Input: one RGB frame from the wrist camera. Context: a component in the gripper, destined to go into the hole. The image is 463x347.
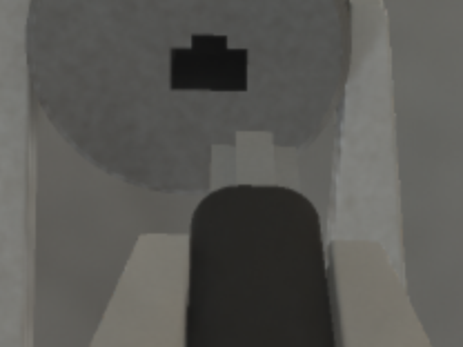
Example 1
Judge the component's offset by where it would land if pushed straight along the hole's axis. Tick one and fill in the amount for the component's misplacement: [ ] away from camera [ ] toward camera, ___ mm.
Away from camera, 2.8 mm

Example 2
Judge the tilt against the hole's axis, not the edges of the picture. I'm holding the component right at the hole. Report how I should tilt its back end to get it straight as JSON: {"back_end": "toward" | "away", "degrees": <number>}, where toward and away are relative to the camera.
{"back_end": "toward", "degrees": 4}

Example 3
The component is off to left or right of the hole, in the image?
Right

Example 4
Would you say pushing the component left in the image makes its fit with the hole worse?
No
